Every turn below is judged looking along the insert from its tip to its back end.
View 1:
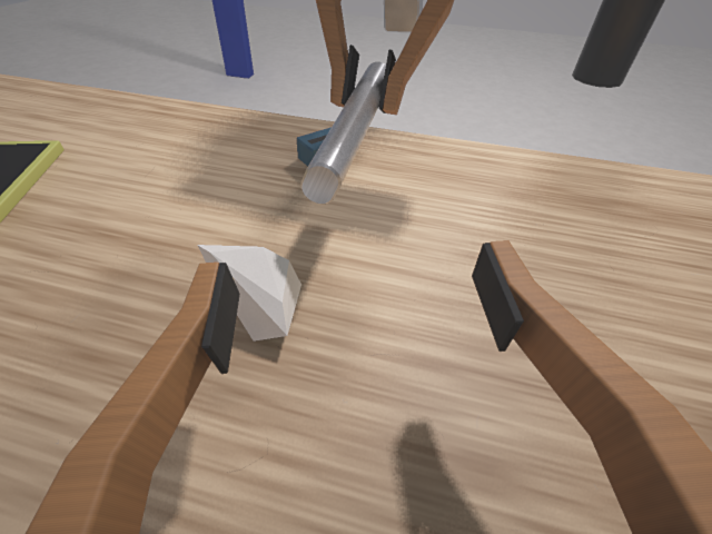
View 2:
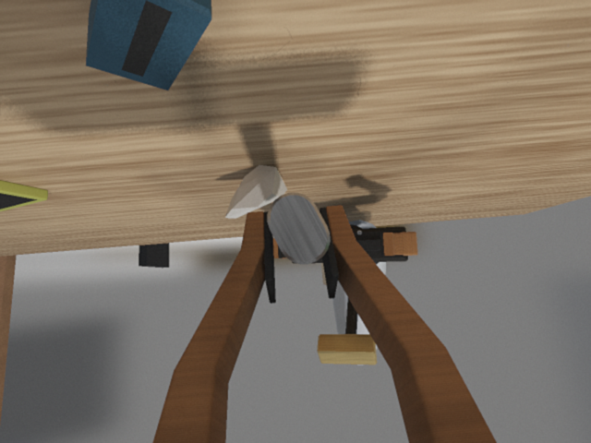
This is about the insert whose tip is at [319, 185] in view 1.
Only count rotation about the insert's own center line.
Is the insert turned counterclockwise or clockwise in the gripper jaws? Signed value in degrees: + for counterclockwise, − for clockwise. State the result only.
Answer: -23
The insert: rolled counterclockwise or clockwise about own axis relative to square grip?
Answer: Clockwise
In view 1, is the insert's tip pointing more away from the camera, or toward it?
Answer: Toward
